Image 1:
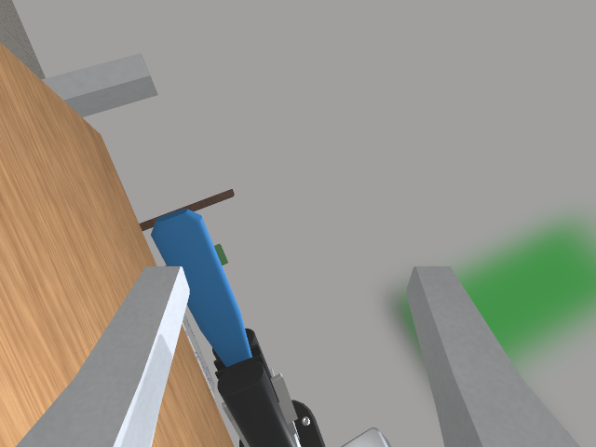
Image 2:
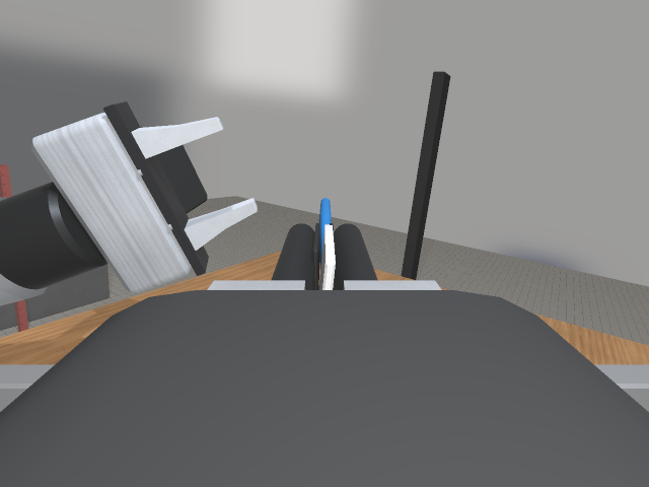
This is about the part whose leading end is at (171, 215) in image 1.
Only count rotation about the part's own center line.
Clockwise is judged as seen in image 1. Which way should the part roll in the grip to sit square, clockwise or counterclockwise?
Clockwise
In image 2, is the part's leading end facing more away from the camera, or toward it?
Away
